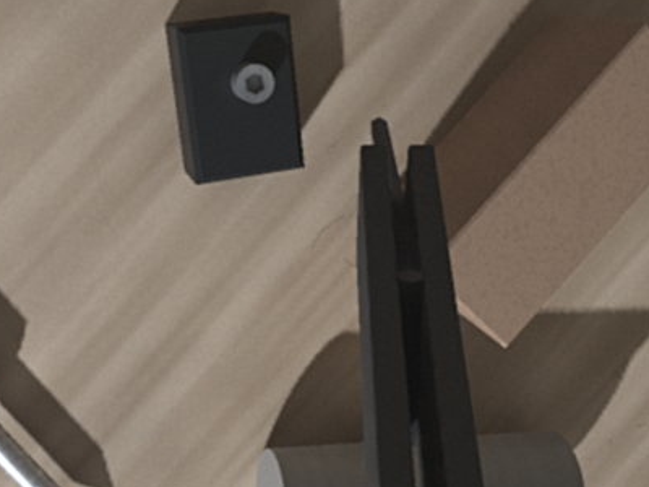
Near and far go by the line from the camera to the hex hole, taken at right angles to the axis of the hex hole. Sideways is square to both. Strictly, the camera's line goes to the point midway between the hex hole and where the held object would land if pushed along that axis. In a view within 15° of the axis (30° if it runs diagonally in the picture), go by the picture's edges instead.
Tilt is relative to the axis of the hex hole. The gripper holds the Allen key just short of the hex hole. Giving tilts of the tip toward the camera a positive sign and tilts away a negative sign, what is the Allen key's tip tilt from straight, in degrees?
-11°
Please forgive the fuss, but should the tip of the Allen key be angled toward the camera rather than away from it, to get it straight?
Yes
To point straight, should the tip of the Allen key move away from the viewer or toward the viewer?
toward
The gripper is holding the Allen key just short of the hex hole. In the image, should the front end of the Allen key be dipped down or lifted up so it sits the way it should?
down
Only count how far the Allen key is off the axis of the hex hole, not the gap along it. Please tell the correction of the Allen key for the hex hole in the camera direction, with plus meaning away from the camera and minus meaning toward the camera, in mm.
-22 mm
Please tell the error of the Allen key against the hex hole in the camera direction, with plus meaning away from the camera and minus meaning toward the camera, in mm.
+22 mm
